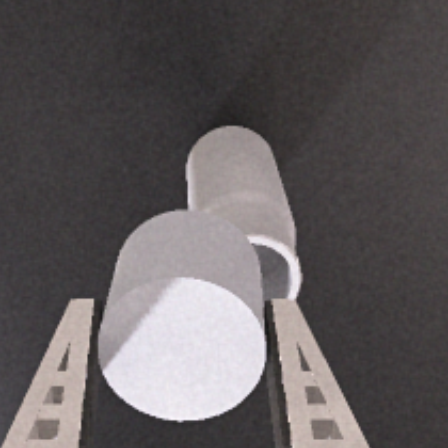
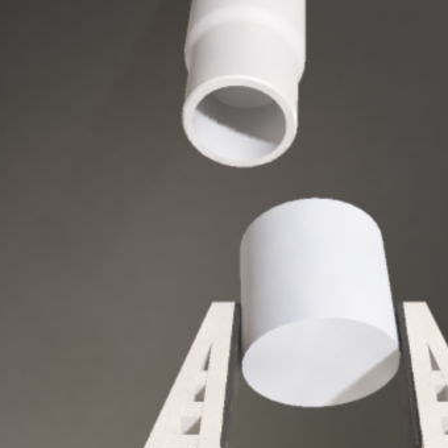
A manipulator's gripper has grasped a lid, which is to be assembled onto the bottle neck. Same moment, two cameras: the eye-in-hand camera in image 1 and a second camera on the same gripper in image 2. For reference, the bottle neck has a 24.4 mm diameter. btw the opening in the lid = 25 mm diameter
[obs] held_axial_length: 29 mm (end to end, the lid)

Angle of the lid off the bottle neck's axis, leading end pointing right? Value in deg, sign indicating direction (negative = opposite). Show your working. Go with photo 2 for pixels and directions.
Leading end at (311,248)
20 mm back along its center line: (318,325)
If it were straight, that would be at (311,325)
The difference has a component of 6.3 px right
At about 5.15 px/mm, that's 6.3 / 5.15 = 1.2 mm
Its tail end leans asin(1.2 / 20) = 3° that way, so its leading end points left
Answer: -3

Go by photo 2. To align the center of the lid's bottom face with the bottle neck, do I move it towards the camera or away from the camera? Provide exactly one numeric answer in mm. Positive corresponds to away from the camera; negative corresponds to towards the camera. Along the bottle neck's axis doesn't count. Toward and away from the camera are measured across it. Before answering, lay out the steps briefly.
Photo 2: leading end at (311,248), bottle neck at (239,124)
Photo 1: leading end at (188,276), bottle neck at (250,281)
Let g be the gap along the axis, d the offset away from photo 2's camera, and s the offset to the right in photo 2
s ≈ 16.0 mm
In photo 2 it looks 23.6 mm out along the axis: 0.63 g + 0.77 d - 0.06 s = 23.6
In photo 1 it looks -3.3 mm out along the axis: 0.48 g - 0.85 d - 0.22 s = -3.3
Solving: g = 23.3 mm, d = 12.9 mm
Answer: -12.9
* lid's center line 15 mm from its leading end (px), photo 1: (184,312)
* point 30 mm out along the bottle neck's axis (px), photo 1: (262,350)
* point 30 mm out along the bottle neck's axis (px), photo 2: (231,226)
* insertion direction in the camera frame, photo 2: [0.00, -0.80, 0.61]
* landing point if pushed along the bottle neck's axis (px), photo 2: (311,172)
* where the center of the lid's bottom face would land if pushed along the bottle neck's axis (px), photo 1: (186,229)

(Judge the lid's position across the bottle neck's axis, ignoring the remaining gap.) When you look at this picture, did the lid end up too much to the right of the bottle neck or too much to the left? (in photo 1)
left

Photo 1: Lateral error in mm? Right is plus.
-13.4 mm
